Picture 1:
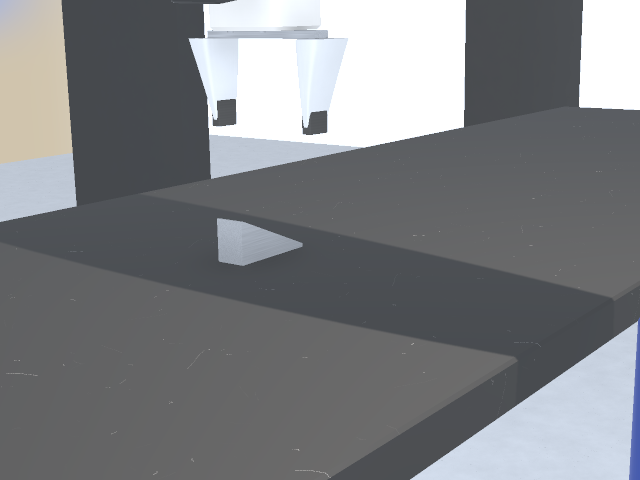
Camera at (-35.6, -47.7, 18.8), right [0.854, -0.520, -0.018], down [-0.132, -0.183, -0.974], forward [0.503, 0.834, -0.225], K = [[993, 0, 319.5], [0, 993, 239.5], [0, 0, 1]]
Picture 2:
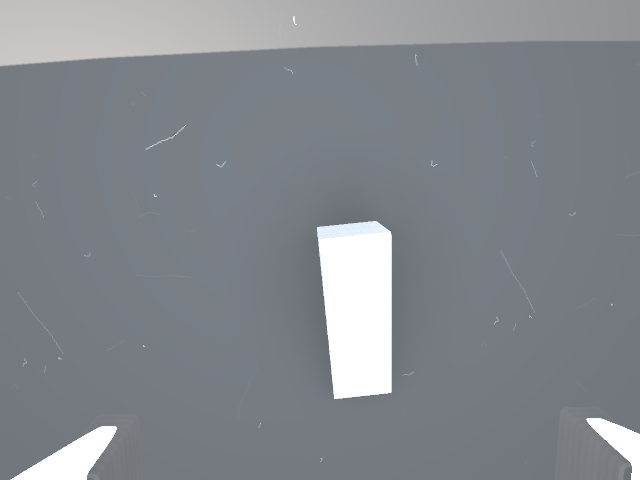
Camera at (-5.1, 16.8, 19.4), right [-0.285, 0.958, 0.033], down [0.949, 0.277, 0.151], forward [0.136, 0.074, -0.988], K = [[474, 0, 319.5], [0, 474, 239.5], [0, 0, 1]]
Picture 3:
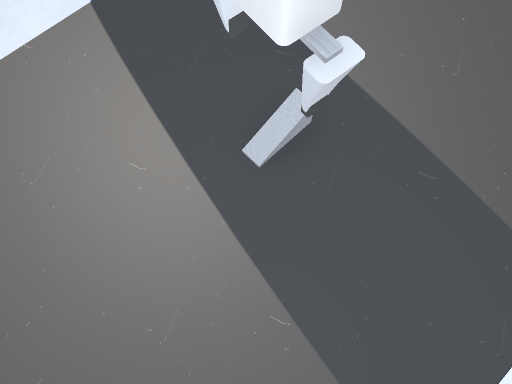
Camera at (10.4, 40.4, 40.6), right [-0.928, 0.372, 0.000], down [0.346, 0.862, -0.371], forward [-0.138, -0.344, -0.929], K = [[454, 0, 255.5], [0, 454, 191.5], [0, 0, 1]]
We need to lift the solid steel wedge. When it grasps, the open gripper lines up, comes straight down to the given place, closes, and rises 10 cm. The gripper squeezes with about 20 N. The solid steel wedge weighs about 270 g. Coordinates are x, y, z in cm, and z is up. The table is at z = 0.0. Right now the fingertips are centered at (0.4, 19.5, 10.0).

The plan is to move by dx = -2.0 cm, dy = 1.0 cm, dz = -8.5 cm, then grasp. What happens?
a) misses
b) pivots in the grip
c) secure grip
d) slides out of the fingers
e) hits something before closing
c

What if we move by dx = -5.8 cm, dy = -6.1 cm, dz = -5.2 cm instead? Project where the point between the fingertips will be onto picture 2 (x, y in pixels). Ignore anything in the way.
(195, 123)

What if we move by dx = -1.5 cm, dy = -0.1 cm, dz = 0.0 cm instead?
(367, 384)

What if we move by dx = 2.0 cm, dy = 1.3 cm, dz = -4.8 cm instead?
(359, 428)
